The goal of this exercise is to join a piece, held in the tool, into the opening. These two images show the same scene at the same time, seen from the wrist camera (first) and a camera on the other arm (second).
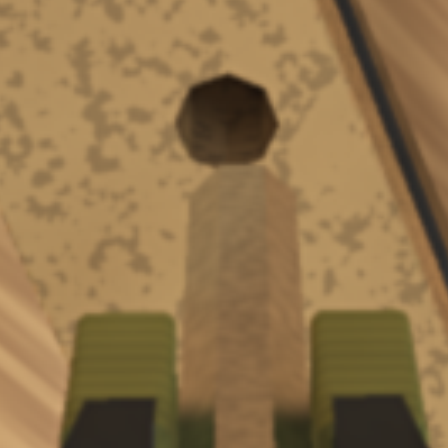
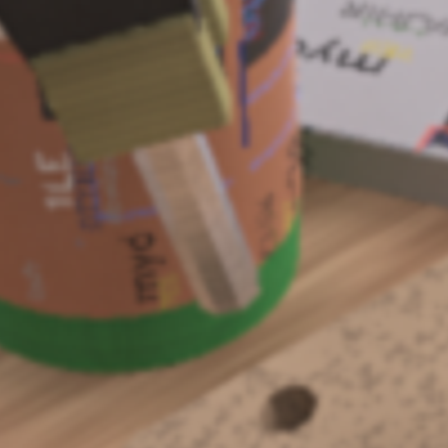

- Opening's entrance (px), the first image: [226, 123]
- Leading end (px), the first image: [242, 213]
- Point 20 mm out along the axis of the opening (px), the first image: [224, 209]
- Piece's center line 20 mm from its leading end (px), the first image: [243, 339]
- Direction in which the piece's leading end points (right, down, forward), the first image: [-0.03, -0.30, 0.95]
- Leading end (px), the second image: [229, 291]
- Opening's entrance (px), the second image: [288, 408]
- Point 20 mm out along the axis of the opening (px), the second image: [239, 309]
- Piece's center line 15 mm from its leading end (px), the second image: [192, 202]
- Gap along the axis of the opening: 22 mm
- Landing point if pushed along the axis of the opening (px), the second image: [284, 402]
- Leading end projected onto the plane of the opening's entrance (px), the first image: [242, 117]

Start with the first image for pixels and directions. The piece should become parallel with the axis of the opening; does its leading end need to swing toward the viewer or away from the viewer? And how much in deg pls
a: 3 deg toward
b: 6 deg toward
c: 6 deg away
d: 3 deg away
d

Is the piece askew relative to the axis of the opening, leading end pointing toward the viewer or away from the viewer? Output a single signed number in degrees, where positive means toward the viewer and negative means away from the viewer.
3
